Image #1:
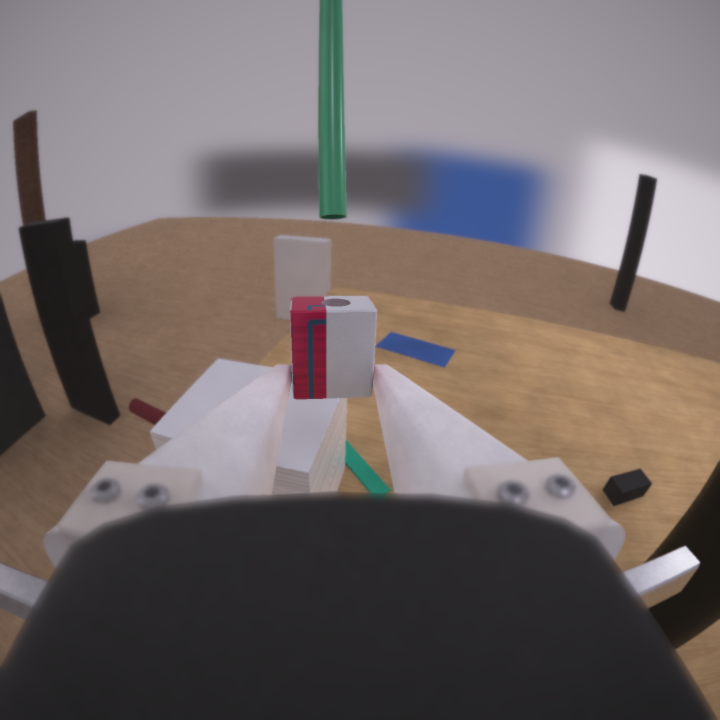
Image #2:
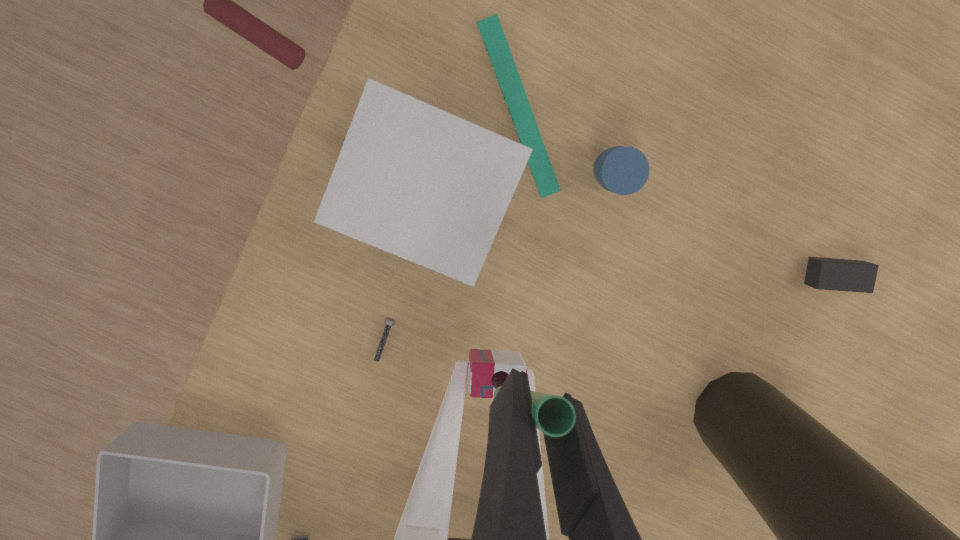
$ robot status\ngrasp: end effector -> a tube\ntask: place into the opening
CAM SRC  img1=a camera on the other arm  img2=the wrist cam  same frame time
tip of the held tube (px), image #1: (333, 217)
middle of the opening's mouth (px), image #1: (336, 302)
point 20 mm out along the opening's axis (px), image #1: (337, 243)
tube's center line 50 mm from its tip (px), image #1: (331, 84)
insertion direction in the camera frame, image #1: [-0.04, 0.91, 0.42]
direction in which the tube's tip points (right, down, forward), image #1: [0.03, 0.98, 0.18]
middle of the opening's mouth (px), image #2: (501, 380)
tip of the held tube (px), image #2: (503, 395)
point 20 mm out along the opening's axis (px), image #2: (504, 391)
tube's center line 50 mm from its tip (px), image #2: (512, 399)
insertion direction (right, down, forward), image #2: [-0.05, -0.09, 0.99]
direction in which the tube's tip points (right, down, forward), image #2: [-0.04, 0.16, 0.99]
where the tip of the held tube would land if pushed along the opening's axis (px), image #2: (498, 379)
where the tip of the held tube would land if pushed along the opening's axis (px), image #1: (331, 301)
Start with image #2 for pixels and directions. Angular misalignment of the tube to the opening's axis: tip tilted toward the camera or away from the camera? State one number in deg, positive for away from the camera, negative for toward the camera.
14
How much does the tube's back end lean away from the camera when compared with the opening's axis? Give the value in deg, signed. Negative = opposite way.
-14
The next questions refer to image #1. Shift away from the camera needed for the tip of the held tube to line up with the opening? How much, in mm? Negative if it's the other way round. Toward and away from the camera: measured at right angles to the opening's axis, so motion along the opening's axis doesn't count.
-0.6
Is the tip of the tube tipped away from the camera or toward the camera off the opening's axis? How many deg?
toward, 14°
